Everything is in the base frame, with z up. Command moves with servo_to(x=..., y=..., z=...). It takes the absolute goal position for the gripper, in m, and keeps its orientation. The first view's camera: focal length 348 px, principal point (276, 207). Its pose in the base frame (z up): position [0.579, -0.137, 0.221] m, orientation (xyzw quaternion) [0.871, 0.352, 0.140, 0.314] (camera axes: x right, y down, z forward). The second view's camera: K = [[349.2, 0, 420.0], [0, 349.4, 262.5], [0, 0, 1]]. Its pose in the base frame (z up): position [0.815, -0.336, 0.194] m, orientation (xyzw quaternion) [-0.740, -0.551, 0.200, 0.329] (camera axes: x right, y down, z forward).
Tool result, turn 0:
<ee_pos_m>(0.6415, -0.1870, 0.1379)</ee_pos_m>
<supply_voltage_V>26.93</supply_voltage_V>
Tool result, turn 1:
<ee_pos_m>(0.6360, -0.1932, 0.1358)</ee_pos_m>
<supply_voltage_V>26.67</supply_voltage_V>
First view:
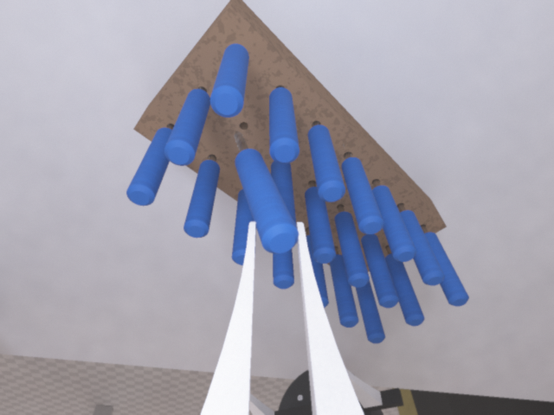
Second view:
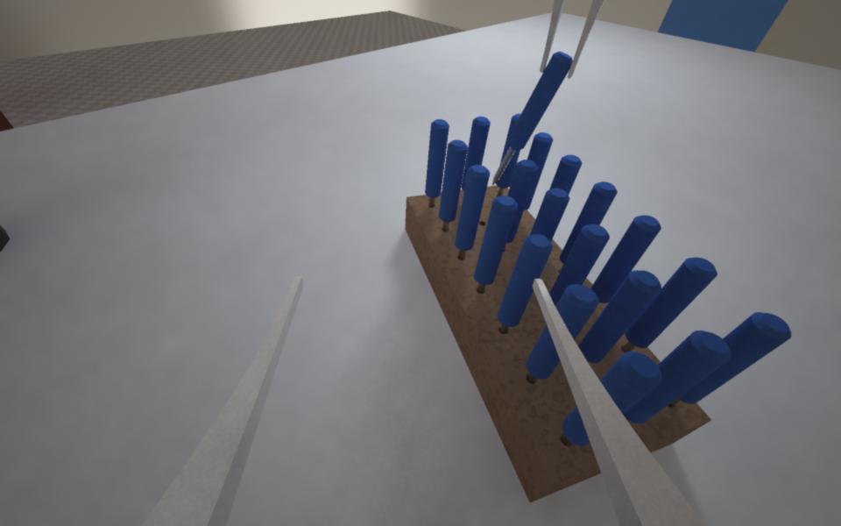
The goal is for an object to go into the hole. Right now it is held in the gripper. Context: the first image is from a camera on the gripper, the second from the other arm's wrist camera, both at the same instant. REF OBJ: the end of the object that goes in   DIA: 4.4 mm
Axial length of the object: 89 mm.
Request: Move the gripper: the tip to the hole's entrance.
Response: servo_to(x=0.6451, y=-0.1998, z=0.1092)
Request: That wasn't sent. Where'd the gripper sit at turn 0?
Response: (0.6415, -0.1870, 0.1379)
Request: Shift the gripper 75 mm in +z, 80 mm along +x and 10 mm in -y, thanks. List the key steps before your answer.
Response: Now at (0.6360, -0.1932, 0.1358)
Move by (0.0800, -0.0100, 0.0750)
x: 0.6360 + 0.0800 = 0.7160
y: -0.1932 - 0.0100 = -0.2032
z: 0.1358 + 0.0750 = 0.2108
Final answer: servo_to(x=0.7160, y=-0.2032, z=0.2108)
